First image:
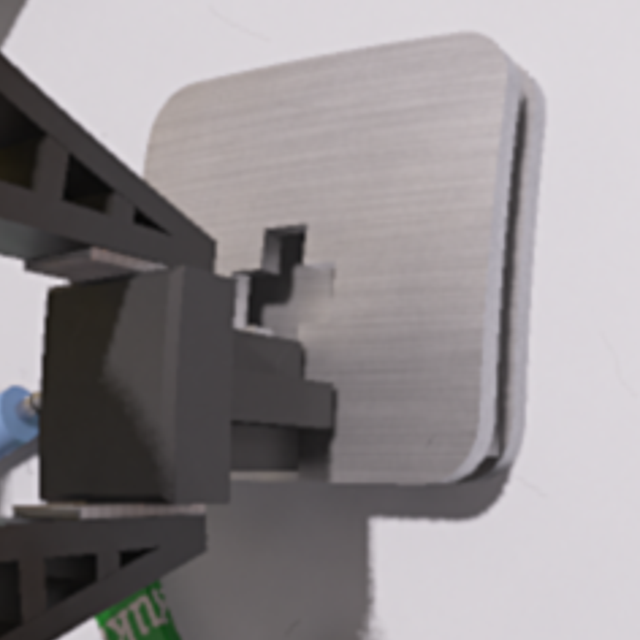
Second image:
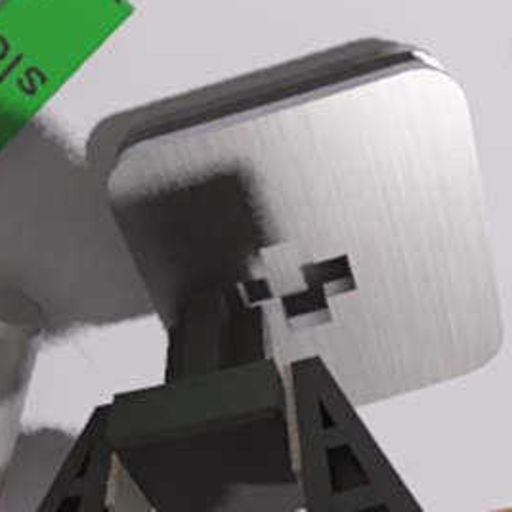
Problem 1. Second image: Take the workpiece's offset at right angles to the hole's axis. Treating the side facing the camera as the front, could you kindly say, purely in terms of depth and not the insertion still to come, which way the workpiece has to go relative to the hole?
Toward the front

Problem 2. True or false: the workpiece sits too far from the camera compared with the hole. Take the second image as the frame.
True

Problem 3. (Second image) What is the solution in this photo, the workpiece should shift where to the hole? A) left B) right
B

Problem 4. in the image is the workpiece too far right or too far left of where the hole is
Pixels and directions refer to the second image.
too far left
